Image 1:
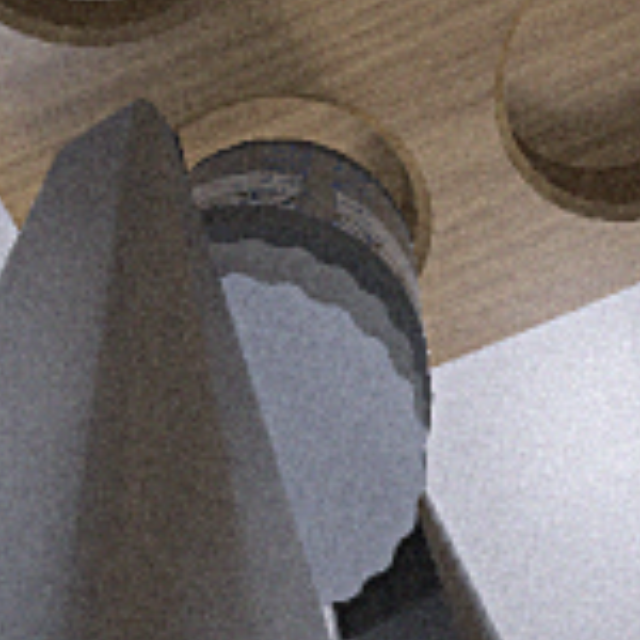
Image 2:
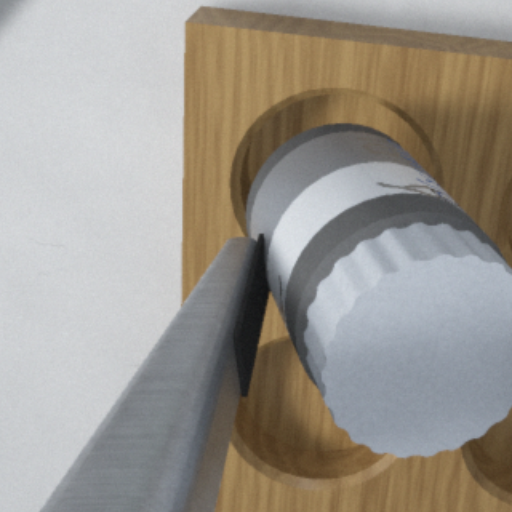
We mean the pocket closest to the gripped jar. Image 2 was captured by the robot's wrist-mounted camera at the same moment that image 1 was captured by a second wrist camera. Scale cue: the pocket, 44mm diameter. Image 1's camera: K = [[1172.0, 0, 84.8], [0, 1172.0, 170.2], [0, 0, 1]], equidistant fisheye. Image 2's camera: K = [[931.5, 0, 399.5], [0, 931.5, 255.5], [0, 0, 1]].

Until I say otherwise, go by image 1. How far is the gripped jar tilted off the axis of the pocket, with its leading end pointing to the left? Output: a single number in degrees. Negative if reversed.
-6

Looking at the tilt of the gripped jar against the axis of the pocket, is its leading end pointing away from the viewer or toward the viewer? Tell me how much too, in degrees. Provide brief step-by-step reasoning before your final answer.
Leading end at (279, 268)
30 mm back along its center line: (261, 340)
If it were straight, that would be at (297, 401)
The difference has a component of 57.8 px toward the viewer
At about 6.53 px/mm, that's 57.8 / 6.53 = 8.9 mm
Its tail end leans asin(8.9 / 30) = 17° that way, so its leading end points away from the viewer
=> 17° away

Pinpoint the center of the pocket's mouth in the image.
(275, 237)

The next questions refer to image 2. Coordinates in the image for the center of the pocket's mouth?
(337, 192)

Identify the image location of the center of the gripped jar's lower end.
(334, 207)

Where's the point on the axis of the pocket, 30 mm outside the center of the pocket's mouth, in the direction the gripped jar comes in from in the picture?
(327, 250)

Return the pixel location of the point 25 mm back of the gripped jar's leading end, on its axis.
(367, 256)

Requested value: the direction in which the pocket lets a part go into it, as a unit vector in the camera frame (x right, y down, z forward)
[0.01, -0.44, 0.90]

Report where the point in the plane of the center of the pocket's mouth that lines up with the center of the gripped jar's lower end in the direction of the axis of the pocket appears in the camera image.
(337, 192)

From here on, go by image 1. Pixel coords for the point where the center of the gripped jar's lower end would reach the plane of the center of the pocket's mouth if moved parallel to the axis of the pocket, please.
(275, 238)
